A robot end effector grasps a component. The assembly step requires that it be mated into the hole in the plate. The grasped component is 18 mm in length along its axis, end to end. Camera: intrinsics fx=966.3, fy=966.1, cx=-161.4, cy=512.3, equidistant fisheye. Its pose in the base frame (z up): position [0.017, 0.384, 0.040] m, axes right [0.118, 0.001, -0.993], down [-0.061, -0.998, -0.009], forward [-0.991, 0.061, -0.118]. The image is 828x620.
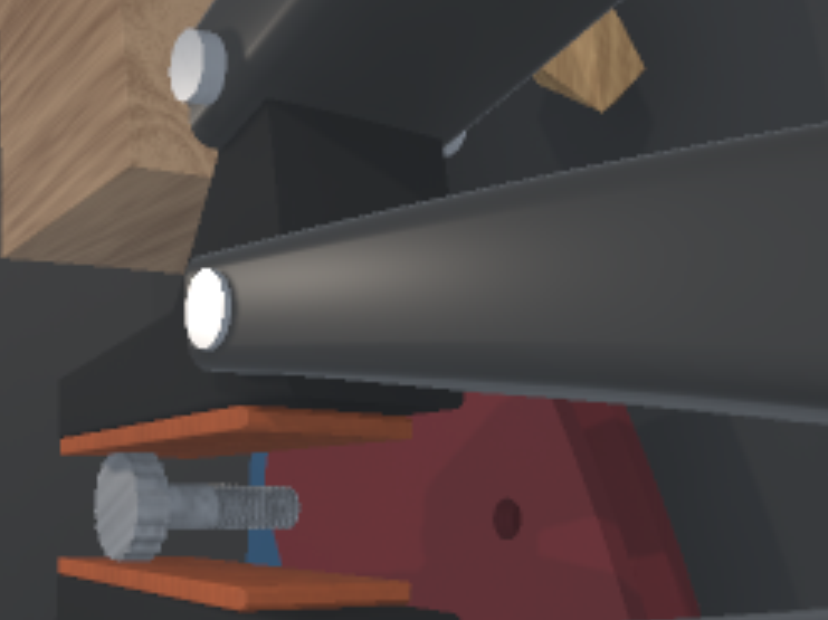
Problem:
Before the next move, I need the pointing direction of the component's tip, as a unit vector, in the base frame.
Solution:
[0.00, 0.00, -1.00]

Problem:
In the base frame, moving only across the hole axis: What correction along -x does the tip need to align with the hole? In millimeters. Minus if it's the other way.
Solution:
-0.1

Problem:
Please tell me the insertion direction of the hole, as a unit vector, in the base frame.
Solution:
[0.00, 0.00, -1.00]

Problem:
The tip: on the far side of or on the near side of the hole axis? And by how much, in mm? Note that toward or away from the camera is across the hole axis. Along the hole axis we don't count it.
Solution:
Far side, 0.1 mm

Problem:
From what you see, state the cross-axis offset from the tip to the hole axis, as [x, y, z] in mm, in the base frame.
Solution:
[0.1, -0.9, 0.0]
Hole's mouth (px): (507, 519)
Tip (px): (288, 507)
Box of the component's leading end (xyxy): [277, 486, 300, 529]
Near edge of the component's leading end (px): (300, 507)
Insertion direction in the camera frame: [0.99, 0.01, 0.12]
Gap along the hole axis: 29.7 mm
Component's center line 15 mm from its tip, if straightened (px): (145, 506)
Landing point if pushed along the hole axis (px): (506, 510)
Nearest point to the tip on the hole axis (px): (289, 517)
